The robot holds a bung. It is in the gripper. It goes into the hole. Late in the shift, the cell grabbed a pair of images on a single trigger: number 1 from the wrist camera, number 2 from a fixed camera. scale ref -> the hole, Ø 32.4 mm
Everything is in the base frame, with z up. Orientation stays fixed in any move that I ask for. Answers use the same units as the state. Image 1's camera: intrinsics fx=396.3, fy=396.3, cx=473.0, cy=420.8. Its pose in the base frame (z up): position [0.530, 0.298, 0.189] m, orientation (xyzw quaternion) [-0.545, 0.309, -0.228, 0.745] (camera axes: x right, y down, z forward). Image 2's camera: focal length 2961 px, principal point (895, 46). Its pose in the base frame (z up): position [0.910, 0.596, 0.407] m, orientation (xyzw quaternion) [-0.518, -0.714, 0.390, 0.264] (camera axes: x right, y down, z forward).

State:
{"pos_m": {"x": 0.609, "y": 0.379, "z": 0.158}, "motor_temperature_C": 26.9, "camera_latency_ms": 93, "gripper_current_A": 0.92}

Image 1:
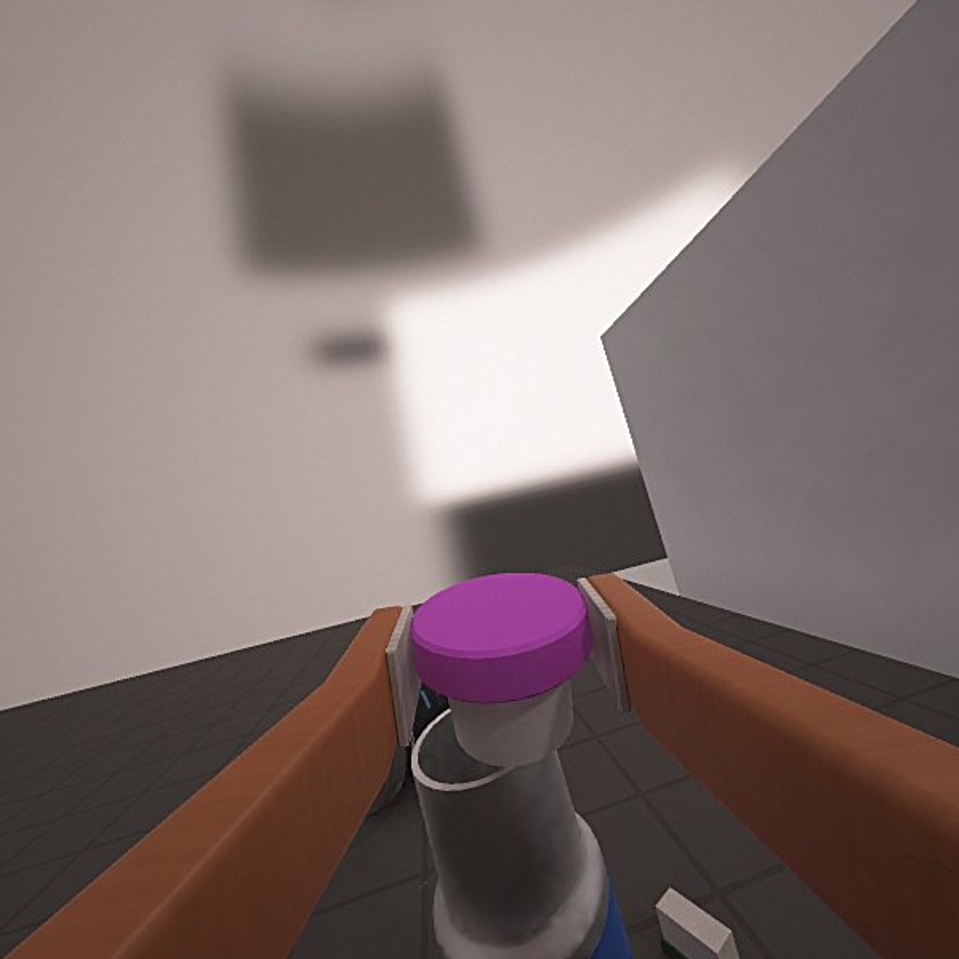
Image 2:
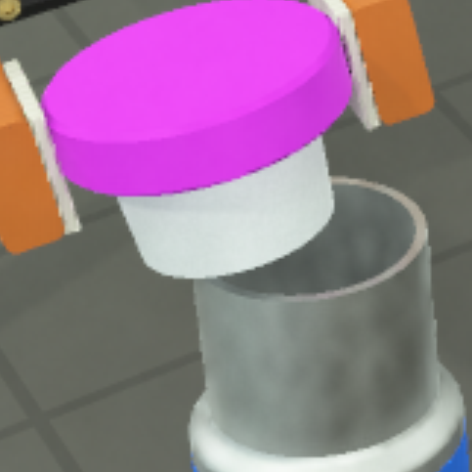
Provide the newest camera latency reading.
93 ms
